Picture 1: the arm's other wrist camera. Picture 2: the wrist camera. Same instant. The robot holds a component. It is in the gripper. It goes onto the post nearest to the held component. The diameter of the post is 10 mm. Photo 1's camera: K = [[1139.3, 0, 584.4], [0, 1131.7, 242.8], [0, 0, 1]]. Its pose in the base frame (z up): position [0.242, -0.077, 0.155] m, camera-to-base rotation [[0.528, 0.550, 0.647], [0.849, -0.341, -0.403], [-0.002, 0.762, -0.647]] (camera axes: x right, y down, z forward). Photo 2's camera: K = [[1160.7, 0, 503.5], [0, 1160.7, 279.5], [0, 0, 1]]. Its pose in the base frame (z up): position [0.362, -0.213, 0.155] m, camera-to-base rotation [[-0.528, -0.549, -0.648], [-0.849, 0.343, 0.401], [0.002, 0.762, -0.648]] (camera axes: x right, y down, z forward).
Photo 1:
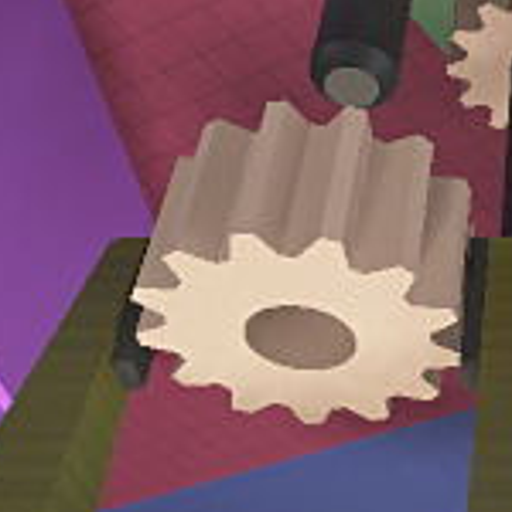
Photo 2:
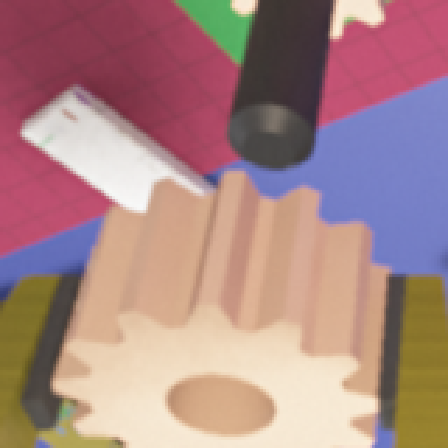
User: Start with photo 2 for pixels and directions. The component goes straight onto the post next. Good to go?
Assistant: Yes. It's lined up and straight, so push it straight on.
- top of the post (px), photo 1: [351, 87]
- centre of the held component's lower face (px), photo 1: [327, 210]
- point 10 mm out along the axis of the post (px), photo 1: [338, 151]
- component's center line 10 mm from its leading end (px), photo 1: [310, 288]
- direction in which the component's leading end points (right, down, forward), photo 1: [0.01, -0.76, 0.65]
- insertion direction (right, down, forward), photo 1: [0.00, -0.76, 0.65]
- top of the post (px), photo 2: [268, 150]
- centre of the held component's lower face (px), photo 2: [245, 275]
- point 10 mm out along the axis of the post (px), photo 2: [256, 216]
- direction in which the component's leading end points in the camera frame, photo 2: [-0.01, -0.76, 0.65]
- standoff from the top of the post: 18.3 mm
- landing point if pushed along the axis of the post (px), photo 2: [268, 151]
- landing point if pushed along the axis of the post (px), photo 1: [351, 87]
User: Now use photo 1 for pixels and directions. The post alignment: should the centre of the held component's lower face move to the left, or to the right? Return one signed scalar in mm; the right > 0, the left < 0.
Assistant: 0.0
